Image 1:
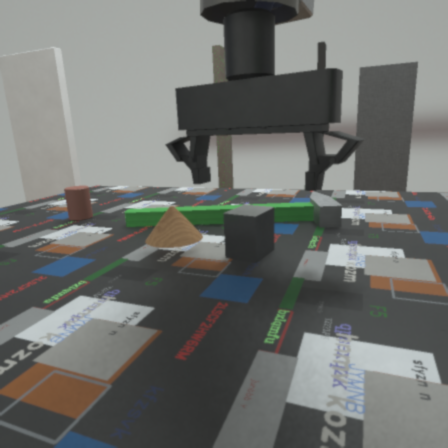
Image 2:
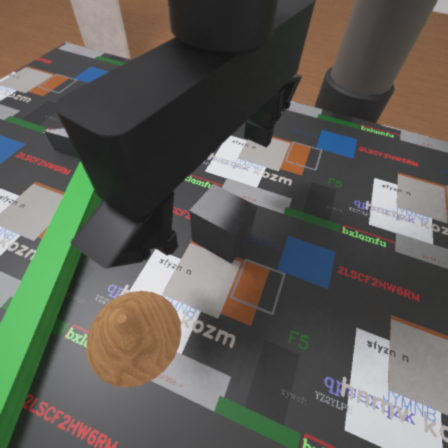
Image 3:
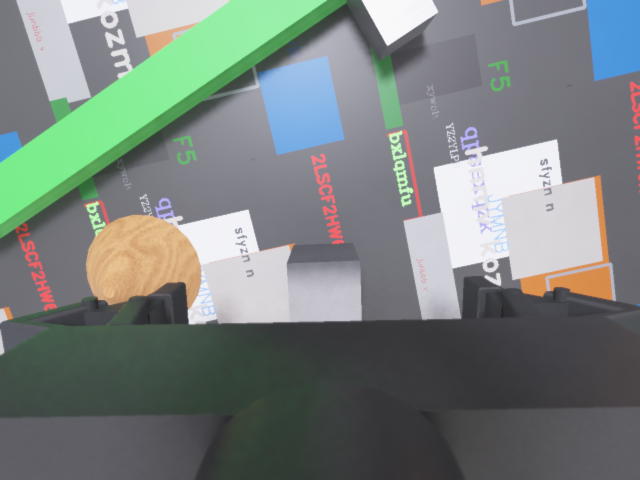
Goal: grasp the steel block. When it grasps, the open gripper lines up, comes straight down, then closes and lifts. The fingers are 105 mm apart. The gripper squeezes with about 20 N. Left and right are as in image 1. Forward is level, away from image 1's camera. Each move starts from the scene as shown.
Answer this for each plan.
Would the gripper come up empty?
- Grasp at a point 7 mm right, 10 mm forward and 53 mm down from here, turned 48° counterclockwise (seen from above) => Yes
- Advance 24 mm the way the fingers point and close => No
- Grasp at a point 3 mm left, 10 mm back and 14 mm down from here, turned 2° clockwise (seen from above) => Yes
